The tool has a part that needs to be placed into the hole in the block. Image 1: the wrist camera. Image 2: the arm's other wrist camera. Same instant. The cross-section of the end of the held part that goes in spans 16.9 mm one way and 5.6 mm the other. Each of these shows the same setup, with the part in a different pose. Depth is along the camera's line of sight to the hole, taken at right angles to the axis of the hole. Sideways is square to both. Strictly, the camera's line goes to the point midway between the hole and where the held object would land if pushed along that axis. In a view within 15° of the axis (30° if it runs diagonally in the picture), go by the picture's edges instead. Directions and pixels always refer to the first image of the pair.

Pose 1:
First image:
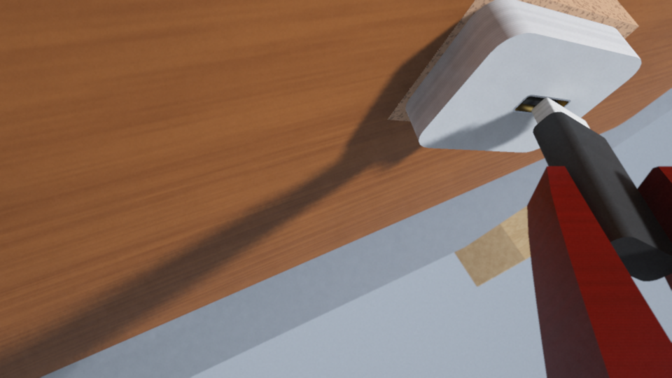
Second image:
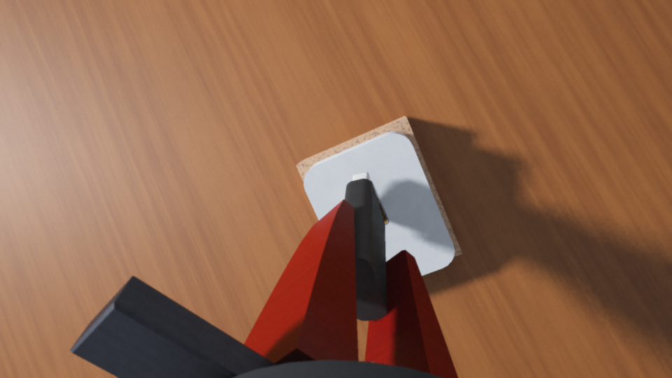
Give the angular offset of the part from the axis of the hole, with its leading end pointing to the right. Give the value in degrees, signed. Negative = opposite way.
+2

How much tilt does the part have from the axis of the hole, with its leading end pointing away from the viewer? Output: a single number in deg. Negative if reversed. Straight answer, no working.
+20

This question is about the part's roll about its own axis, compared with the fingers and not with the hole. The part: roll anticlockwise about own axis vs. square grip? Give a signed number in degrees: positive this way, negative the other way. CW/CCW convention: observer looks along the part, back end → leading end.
-31

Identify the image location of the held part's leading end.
(558, 115)

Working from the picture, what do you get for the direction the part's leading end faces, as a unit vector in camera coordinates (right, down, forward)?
[0.00, -0.74, 0.67]

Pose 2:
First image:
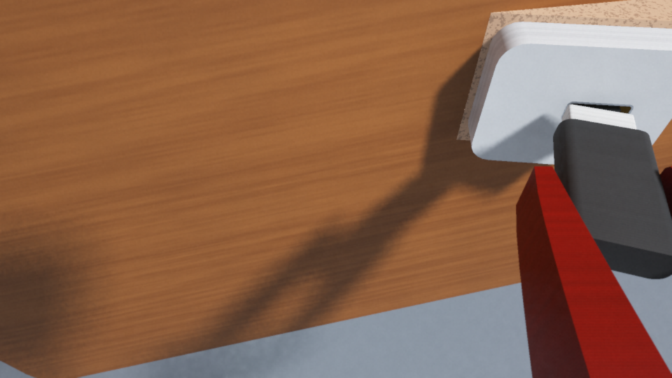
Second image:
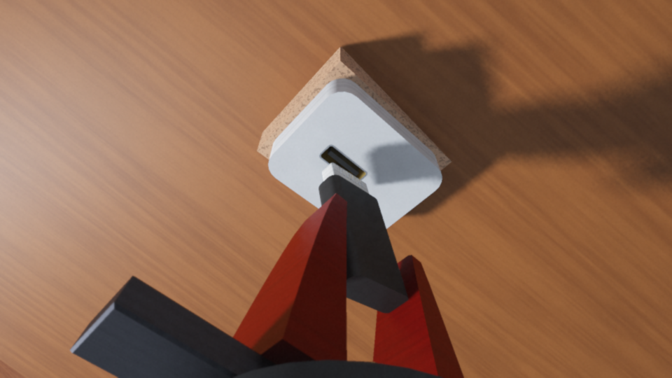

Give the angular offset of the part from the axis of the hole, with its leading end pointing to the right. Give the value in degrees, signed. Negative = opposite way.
+9

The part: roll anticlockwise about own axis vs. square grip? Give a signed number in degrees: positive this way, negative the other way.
0

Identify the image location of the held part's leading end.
(596, 116)

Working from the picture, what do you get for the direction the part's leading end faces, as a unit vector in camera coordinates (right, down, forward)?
[0.29, -0.72, 0.63]

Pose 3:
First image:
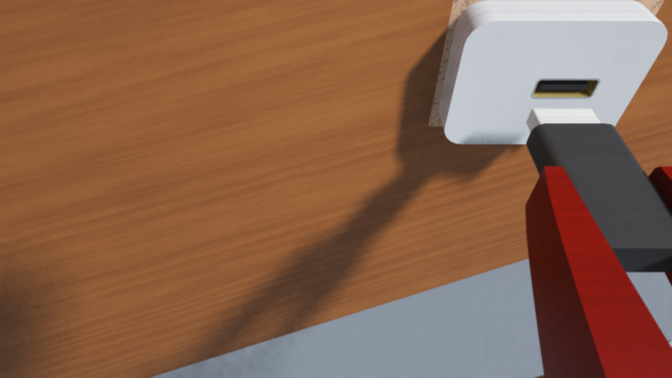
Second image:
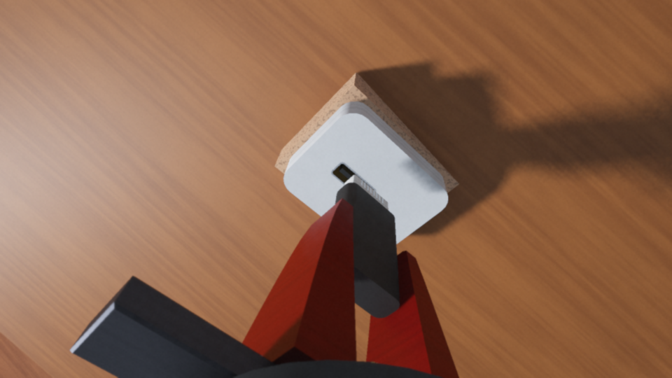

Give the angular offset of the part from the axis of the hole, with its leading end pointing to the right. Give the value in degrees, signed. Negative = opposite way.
0

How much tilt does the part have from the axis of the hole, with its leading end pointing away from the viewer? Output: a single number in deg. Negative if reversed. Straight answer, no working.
0

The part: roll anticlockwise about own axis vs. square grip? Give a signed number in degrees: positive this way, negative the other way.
0

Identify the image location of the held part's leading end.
(558, 115)

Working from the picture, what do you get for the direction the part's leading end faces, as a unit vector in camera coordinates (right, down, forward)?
[0.00, -0.74, 0.67]

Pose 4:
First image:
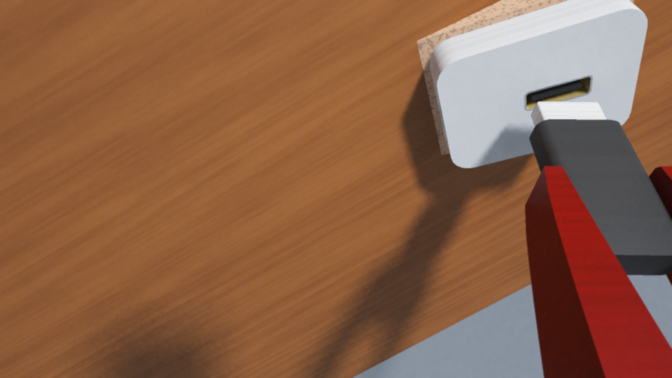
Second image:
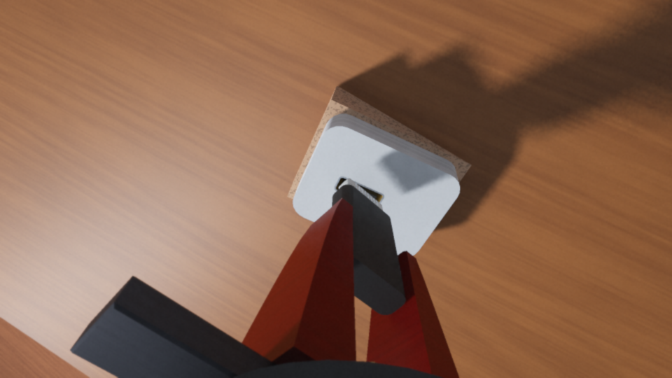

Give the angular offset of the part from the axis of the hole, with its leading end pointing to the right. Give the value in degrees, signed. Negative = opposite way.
+6

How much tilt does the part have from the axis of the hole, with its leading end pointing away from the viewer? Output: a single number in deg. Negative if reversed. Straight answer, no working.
-3

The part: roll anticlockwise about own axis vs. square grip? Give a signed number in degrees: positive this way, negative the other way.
0

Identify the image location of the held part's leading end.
(563, 109)

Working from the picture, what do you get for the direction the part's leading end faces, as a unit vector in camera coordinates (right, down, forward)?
[0.02, -0.80, 0.60]

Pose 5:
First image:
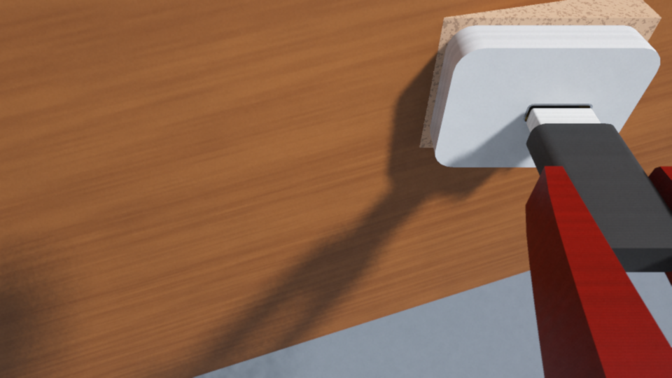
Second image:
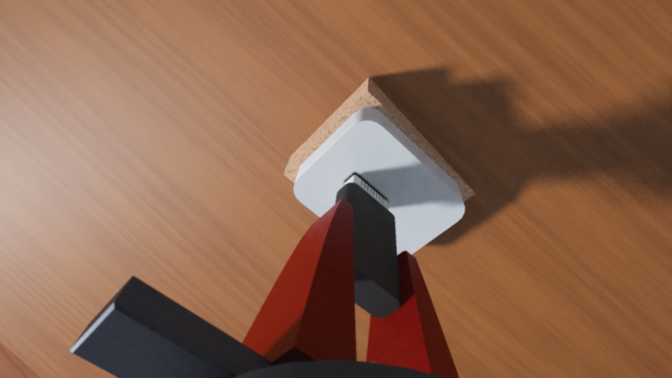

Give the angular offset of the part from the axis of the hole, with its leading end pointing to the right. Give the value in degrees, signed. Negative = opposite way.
0

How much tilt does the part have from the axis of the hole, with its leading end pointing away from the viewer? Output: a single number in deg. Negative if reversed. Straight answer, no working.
0

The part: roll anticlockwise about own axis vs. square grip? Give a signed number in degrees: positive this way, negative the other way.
0

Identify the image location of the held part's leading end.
(558, 115)

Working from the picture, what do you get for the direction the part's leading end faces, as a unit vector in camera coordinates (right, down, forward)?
[0.00, -0.74, 0.67]
